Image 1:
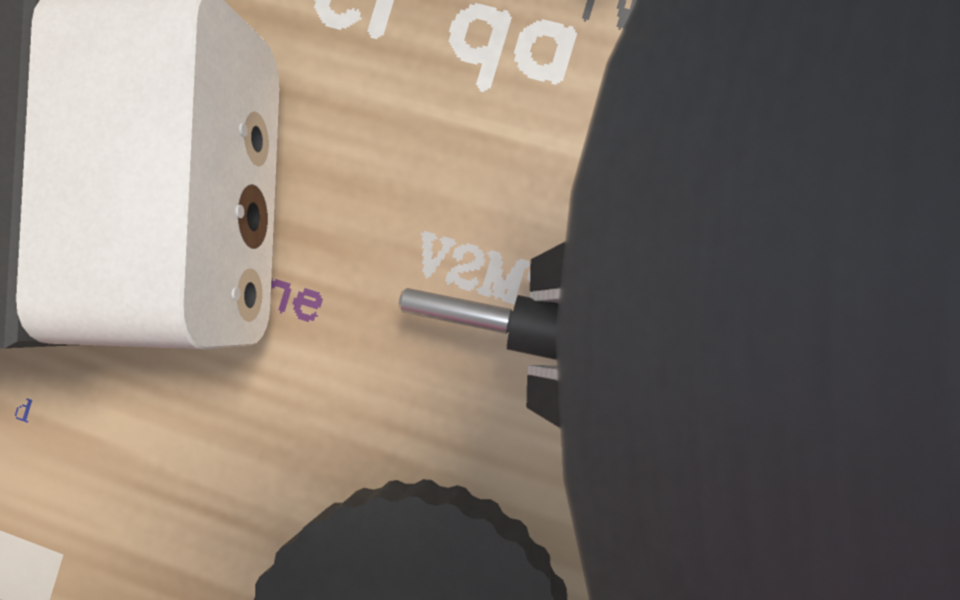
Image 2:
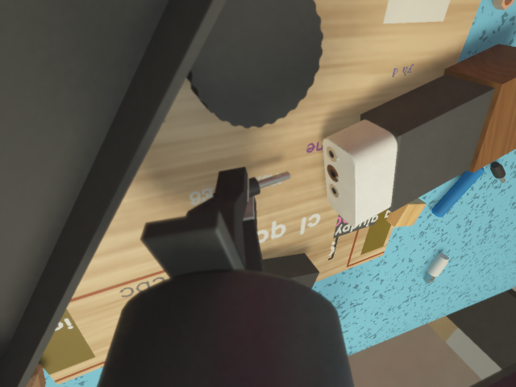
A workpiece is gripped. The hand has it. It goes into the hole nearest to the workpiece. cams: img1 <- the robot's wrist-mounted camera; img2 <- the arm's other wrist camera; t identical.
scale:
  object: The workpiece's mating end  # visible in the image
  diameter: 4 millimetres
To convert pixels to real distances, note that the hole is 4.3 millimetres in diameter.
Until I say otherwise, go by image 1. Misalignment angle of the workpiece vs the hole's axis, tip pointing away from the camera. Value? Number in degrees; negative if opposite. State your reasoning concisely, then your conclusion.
If it were straight, the workpiece would be seen about 77° from end-on
It's seen about 76° from end-on
Its tail end leans 77 - 76 = 1° nearer to the camera, so its tip points further from the camera
Answer: 1
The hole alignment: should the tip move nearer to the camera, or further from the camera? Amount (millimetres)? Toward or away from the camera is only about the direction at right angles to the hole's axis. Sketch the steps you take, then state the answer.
Image 1: tip at (401, 299), hole at (249, 295)
Image 2: tip at (289, 174), hole at (331, 154)
Let g be the gap along the axis, d the offset away from image 1's camera, and s the offset downward in image 1
s ≈ 0.0 mm
In image 1 it looks 22.6 mm out along the axis: 0.9 g + 0.44 d = 22.6
In image 2 it looks 0.0 mm across the axis (down is positive): -0.64 d - 0.77 s = 0.0
Solving: g = 25.1 mm, d = 0.0 mm
Answer: 0.0 mm
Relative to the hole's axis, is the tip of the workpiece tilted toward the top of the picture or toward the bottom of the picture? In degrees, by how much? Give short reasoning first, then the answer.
Tip at (401, 299)
20 mm back along its center line: (525, 324)
If it were straight, that would be at (527, 302)
The difference has a component of 22.0 px toward the bottom of the picture
At about 6.46 px/mm, that's 22.0 / 6.46 = 3.4 mm
Its tail end leans asin(3.4 / 20) = 10° that way, so its tip points toward the top of the picture
Answer: Up, 10 degrees
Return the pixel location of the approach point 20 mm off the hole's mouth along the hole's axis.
(369, 298)
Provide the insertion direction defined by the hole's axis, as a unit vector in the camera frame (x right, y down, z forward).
[-0.99, -0.03, 0.11]
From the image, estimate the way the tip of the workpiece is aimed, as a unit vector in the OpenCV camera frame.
[-0.97, -0.20, 0.12]
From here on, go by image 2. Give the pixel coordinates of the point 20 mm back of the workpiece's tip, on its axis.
(252, 186)
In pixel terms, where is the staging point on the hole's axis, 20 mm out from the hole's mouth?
(298, 170)
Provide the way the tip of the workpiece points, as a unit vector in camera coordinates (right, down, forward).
[0.90, -0.31, 0.30]
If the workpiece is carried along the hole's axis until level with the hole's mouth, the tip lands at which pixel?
(331, 154)
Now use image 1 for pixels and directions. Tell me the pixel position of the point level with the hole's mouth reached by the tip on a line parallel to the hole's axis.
(250, 295)
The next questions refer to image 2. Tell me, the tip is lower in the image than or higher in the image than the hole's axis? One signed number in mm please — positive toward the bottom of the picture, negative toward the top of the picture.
0.0
